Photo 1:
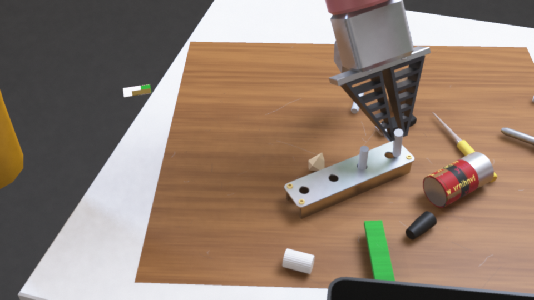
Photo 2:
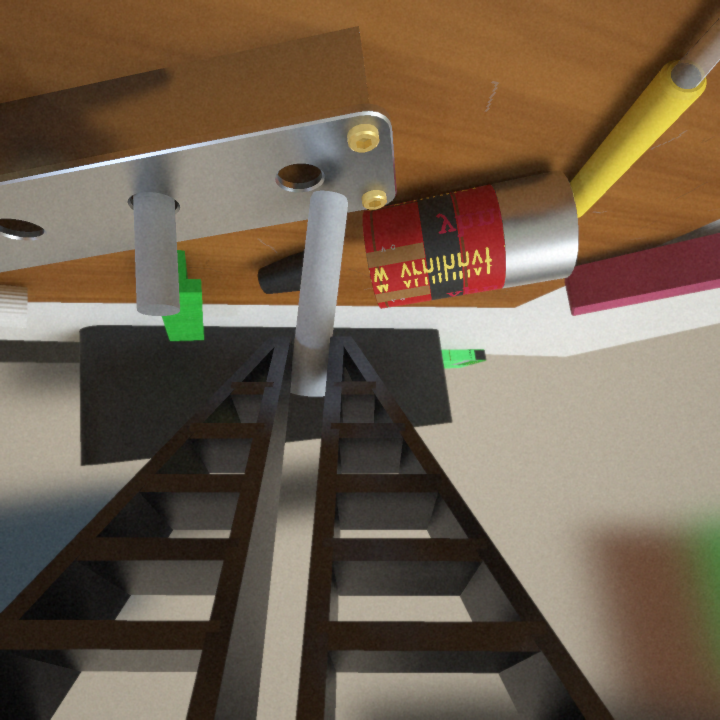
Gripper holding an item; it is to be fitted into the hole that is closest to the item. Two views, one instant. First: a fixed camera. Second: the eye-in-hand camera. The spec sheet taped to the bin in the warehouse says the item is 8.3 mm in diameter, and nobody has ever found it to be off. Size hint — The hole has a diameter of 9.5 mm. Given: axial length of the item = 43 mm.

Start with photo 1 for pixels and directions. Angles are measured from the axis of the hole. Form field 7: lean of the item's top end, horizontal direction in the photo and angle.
Left, 3°
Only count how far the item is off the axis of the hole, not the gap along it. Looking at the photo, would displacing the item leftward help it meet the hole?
Yes
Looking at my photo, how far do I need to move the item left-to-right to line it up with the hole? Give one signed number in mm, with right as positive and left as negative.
-6.6 mm
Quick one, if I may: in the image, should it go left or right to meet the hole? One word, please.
left
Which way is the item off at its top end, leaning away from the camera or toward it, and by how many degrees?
Toward the camera, 19°
